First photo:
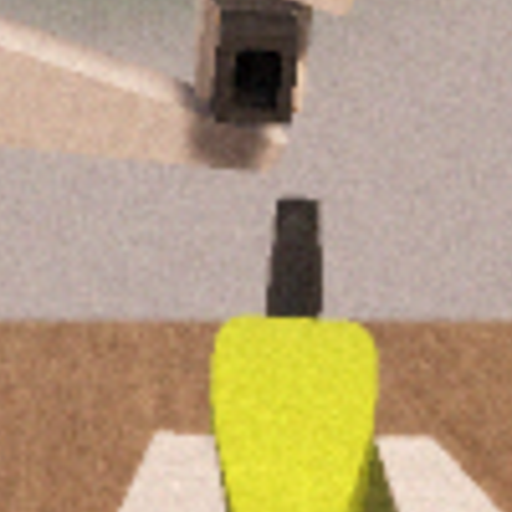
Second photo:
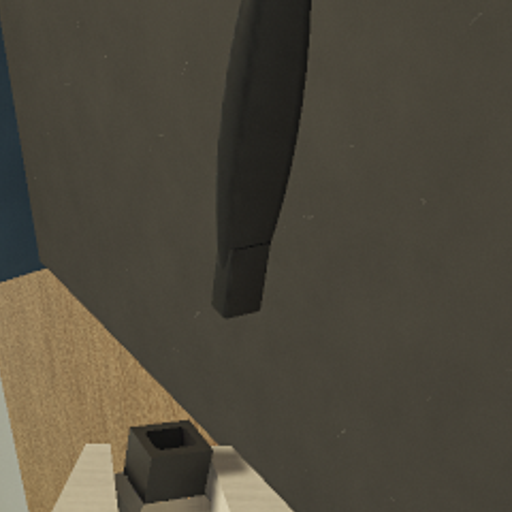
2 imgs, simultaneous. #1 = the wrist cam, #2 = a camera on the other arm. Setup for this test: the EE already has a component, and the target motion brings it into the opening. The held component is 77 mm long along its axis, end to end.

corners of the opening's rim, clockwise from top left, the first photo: [236, 48], [283, 50], [277, 111], [230, 108]
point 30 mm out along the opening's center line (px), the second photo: [211, 199]
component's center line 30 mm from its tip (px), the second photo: [270, 42]
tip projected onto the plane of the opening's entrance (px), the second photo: [214, 416]
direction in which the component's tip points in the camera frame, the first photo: [0.11, -0.35, 0.93]
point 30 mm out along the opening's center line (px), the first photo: [272, 202]
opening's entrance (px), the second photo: [170, 438]

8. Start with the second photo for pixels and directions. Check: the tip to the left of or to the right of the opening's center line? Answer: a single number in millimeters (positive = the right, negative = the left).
+4.7
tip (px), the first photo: [296, 226]

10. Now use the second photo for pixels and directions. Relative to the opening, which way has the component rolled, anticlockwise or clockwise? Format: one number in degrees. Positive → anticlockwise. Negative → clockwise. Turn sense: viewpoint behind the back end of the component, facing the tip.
+2

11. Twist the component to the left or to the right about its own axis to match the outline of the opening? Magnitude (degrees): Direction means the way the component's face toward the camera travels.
left, 2°
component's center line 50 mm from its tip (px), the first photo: [288, 431]
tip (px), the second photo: [235, 307]

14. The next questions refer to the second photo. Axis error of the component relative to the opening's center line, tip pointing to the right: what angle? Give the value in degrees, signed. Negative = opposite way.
+3

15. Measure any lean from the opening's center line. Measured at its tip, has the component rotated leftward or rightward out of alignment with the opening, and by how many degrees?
Rightward, 3°

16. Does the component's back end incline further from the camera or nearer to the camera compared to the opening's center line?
nearer

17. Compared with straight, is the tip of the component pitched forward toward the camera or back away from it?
The tip is pitched back away from the camera.

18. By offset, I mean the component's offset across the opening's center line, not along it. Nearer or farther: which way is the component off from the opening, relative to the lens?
Farther

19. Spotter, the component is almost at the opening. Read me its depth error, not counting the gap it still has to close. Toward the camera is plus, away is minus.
-6.8 mm
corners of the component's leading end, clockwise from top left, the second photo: [209, 304], [246, 296], [262, 311], [223, 320]
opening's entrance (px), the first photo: [257, 79]
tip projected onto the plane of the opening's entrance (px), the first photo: [287, 163]
